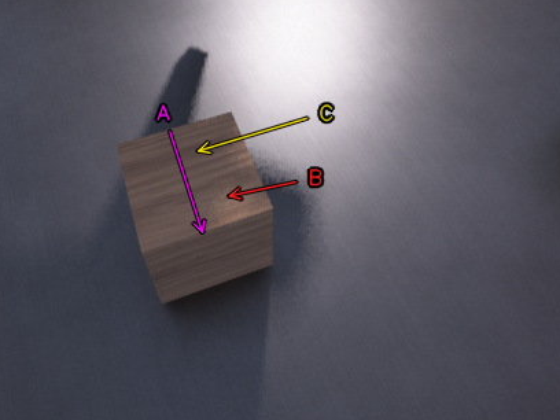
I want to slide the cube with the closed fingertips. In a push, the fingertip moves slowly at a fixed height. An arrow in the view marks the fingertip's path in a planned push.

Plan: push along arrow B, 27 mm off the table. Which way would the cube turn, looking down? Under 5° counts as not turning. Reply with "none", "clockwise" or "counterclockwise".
none

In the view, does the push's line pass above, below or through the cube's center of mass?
Through it

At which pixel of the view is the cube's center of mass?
[197, 206]

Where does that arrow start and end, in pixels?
From [296, 181] to [229, 195]
